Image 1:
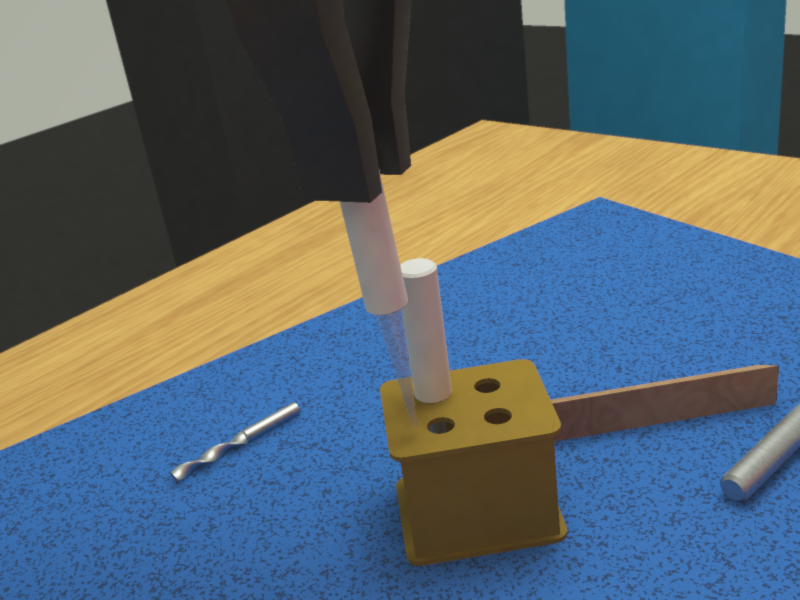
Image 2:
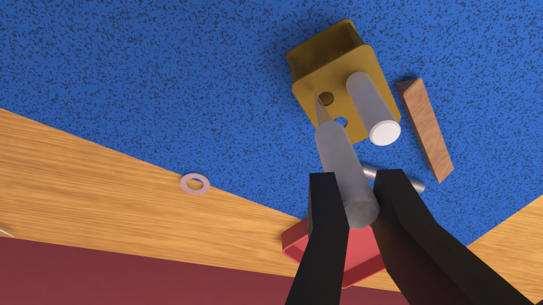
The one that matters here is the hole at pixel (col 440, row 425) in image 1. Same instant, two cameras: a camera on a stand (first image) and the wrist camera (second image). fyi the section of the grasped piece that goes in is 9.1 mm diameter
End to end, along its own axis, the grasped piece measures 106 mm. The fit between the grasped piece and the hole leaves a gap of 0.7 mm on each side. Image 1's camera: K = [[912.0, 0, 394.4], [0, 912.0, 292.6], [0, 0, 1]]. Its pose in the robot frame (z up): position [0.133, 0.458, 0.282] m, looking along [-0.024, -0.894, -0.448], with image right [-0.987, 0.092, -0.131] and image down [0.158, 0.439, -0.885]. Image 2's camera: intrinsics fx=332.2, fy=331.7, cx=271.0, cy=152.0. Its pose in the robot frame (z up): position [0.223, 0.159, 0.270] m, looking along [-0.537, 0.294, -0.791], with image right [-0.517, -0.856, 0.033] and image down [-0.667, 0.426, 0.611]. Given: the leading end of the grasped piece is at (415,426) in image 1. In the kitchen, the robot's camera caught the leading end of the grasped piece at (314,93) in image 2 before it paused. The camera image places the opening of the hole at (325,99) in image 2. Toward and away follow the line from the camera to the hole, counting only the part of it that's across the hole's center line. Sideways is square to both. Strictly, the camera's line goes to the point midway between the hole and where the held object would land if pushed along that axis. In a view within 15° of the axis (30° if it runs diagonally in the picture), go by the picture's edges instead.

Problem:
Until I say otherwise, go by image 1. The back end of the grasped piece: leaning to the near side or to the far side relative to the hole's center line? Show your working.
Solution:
If it were straight, the grasped piece would be seen about 55° from end-on
It's seen about 58° from end-on
Its back end leans 58 - 55 = 3° to the far side, so its tip points to the near side
Answer: far side
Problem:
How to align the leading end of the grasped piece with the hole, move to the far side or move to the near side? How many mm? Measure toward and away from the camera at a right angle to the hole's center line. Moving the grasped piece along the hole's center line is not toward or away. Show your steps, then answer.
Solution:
Image 1: tip at (415,426), hole at (440,425)
Image 2: tip at (314,93), hole at (325,99)
Let g be the gap along the axis, d the offset away from image 1's camera, and s the offset to the right in image 1
s ≈ -9.5 mm
In image 1 it looks 0.9 mm out along the axis: 0.82 g + 0.58 d + 0.01 s = 0.9
In image 2 it looks -5.2 mm across the axis (right is positive): 0.99 d + 0.12 s = -5.2
Solving: g = 4.1 mm, d = -4.1 mm
Answer: 4.1 mm to the far side
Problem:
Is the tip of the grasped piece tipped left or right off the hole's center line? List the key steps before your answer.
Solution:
Tip at (415,426)
50 mm back along its center line: (387,305)
If it were straight, that would be at (397,306)
The difference has a component of 10.2 px left
At about 2.91 px/mm, that's 10.2 / 2.91 = 3.5 mm
Its back end leans asin(3.5 / 50) = 4° that way, so its tip points right
Answer: right
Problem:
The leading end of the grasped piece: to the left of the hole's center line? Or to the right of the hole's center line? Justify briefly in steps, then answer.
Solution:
Tip at (415,426), hole at (440,425)
Gap along the axis ≈ 4.2 mm
Pushed straight in, it lands at (416,435)
Its miss has a component of 25.5 px left
Scale that way ≈ 2.69 px/mm
Offset = 25.5 / 2.69 = 9.5 mm
Answer: left
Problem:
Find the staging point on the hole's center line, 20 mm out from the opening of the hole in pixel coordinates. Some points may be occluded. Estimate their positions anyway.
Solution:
(434,380)
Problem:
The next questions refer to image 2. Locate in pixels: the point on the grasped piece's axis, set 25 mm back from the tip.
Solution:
(321,111)
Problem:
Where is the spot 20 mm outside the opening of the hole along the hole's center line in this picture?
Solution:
(331,115)
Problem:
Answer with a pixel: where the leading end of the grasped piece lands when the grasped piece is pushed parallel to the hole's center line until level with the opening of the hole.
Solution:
(313,90)
